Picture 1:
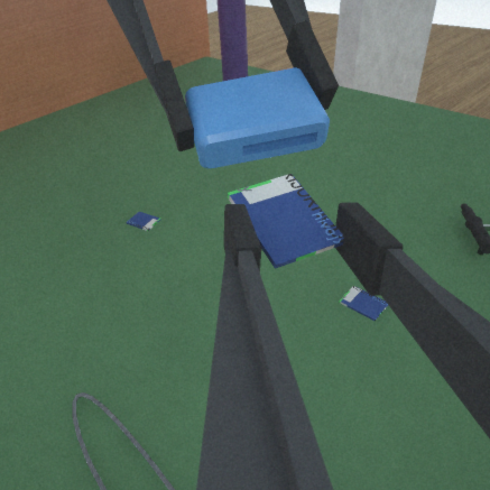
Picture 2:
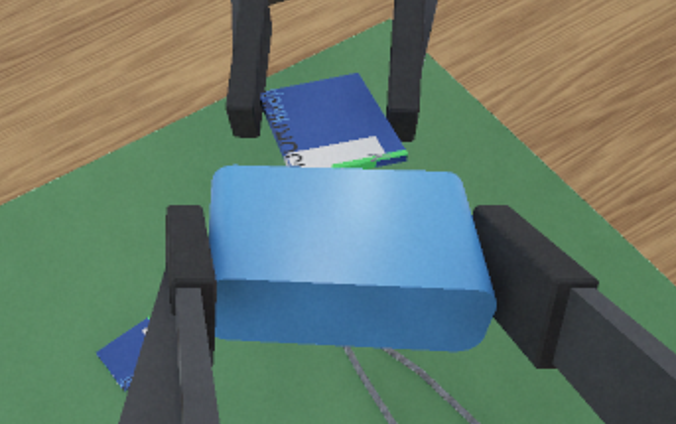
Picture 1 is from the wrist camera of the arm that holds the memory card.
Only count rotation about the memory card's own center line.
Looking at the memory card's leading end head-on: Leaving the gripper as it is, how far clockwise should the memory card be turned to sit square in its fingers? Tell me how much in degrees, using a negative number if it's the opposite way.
-0.4
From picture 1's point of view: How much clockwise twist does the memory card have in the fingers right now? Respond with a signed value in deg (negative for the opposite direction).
-0.4
